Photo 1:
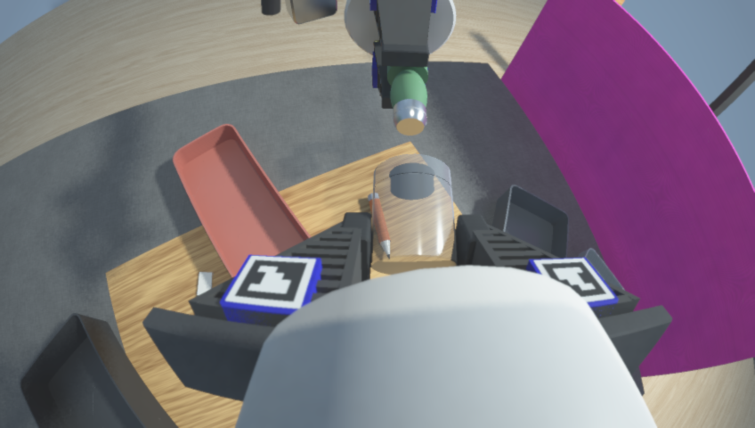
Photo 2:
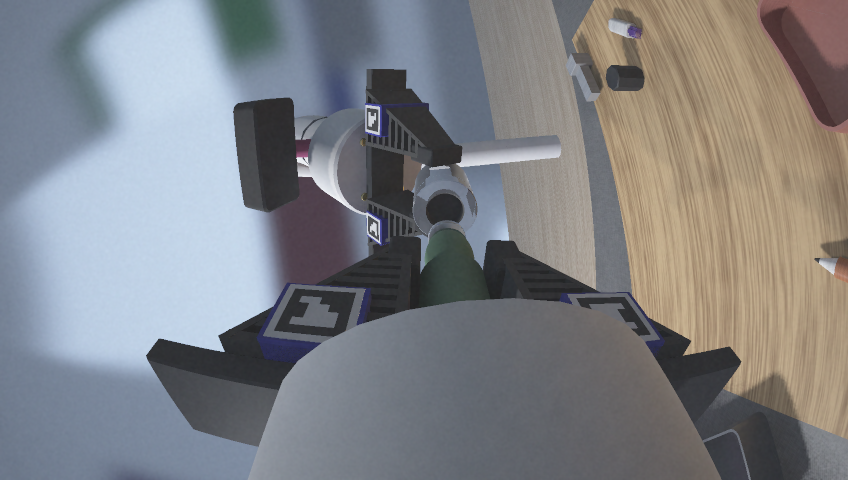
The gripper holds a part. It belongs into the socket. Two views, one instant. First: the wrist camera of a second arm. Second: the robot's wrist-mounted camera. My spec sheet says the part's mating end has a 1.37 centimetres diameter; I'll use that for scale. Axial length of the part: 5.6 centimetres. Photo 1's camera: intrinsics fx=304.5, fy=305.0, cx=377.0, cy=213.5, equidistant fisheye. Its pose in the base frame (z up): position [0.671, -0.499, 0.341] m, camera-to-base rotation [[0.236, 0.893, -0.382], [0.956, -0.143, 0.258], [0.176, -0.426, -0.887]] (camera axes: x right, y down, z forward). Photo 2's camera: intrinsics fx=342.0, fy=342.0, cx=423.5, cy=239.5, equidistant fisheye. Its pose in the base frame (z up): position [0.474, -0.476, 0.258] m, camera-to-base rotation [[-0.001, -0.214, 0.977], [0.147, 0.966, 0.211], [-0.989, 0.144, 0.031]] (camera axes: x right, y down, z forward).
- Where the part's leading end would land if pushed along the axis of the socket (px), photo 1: [412, 174]
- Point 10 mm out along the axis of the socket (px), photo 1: [411, 152]
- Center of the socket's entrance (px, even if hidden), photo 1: [411, 175]
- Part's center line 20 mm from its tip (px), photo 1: [408, 92]
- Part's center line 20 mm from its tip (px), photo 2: [449, 262]
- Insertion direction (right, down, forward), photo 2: [0.00, -0.46, 0.89]
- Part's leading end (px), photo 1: [410, 127]
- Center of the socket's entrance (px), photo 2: [445, 211]
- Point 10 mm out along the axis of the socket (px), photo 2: [446, 220]
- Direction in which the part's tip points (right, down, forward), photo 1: [-0.03, 0.92, -0.40]
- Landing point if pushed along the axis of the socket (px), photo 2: [443, 211]
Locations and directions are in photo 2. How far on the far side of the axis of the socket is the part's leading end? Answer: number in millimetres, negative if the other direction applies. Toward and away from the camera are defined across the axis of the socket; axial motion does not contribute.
-0.1
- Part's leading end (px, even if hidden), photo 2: [446, 234]
